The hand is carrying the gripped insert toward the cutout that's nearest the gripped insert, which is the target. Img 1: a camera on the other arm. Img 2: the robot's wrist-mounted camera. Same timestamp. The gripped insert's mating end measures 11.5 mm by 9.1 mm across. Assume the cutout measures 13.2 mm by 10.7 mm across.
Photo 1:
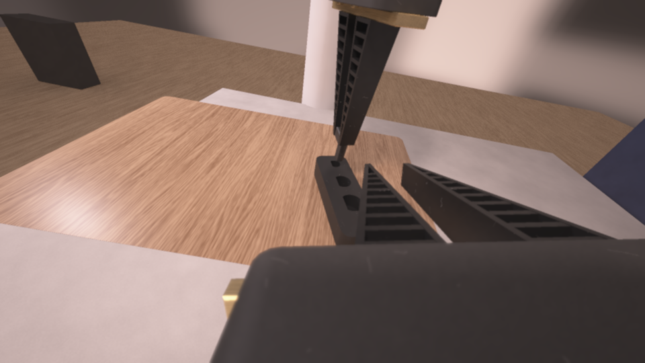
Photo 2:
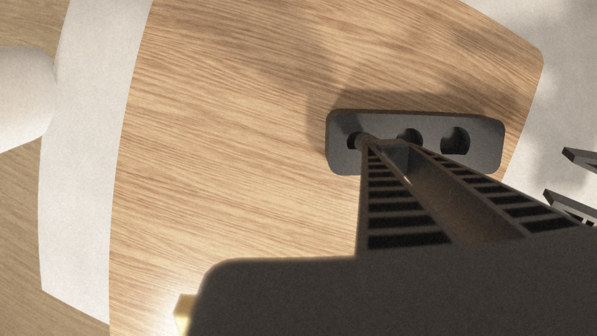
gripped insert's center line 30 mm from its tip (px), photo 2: (387, 157)
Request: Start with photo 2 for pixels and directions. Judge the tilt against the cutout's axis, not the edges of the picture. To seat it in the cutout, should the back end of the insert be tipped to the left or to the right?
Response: left
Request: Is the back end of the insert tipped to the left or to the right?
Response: right
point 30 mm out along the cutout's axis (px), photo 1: (339, 140)
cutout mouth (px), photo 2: (357, 142)
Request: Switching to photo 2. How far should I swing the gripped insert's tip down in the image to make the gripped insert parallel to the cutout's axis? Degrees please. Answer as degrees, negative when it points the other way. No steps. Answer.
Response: +1
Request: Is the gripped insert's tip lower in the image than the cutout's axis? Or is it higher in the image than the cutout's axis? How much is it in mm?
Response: higher, 2 mm
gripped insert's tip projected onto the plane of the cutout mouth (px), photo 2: (360, 138)
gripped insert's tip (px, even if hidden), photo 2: (363, 142)
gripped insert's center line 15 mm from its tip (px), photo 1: (341, 148)
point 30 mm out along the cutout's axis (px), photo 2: (368, 155)
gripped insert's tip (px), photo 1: (338, 158)
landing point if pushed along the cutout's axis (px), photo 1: (336, 164)
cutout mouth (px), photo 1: (334, 163)
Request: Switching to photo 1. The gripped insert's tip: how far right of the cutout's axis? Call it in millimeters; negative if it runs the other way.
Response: +3
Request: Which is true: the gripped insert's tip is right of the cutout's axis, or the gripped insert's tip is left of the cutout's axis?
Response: right
